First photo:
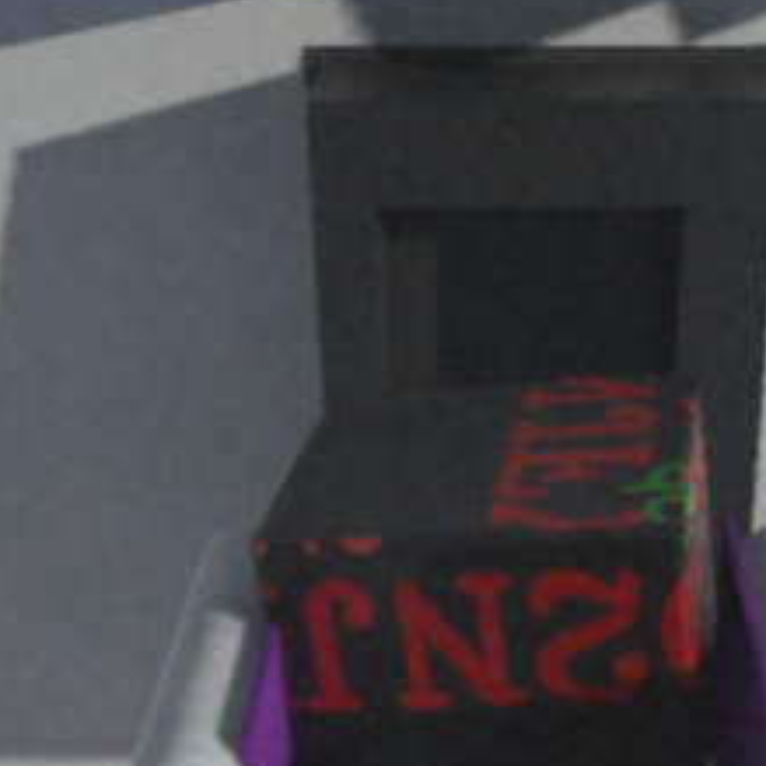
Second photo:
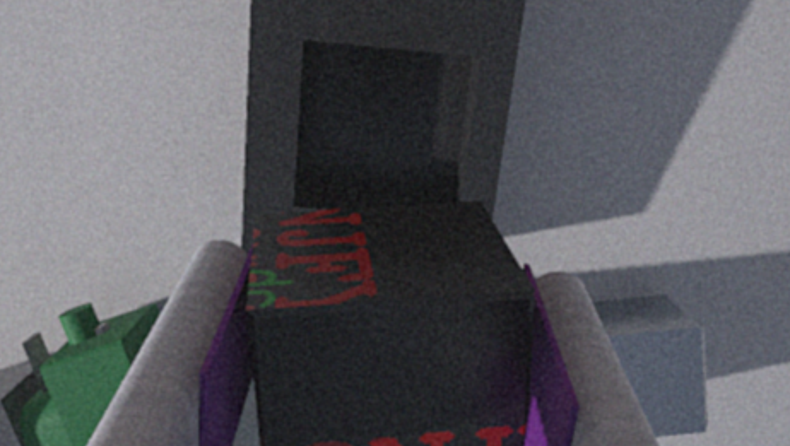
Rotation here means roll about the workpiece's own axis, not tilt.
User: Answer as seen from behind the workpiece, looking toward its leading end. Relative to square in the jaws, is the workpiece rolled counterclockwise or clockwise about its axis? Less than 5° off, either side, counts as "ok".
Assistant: counterclockwise
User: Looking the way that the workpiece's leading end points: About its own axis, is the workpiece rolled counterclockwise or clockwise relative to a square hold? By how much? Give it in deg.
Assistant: 6.7° counterclockwise
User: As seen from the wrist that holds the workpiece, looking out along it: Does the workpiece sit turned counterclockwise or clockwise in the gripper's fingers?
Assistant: counterclockwise
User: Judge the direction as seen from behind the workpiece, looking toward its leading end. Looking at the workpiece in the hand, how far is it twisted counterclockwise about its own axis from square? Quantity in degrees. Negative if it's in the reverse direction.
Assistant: 6.7
